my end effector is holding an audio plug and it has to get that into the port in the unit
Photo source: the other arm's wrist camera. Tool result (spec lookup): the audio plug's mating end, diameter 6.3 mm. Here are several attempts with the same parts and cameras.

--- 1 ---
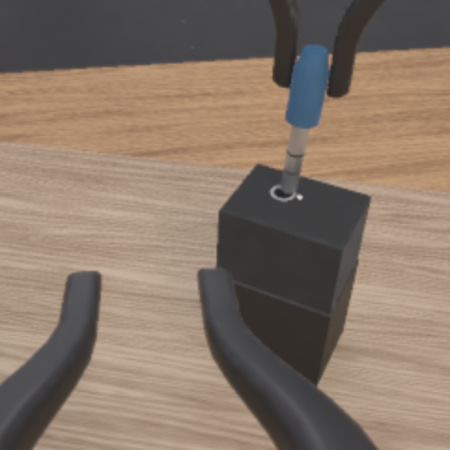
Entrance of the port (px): (283, 192)

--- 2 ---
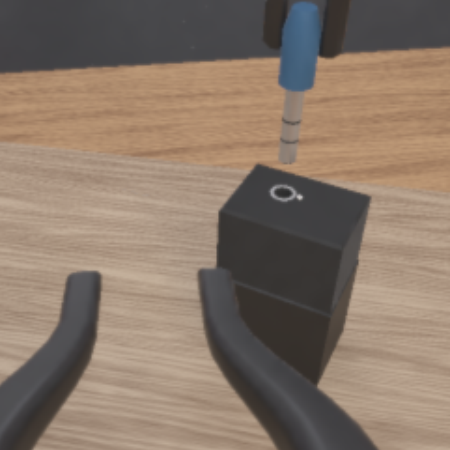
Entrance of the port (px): (283, 192)

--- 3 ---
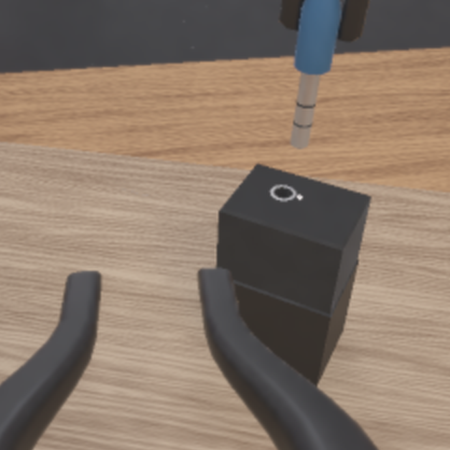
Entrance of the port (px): (283, 192)
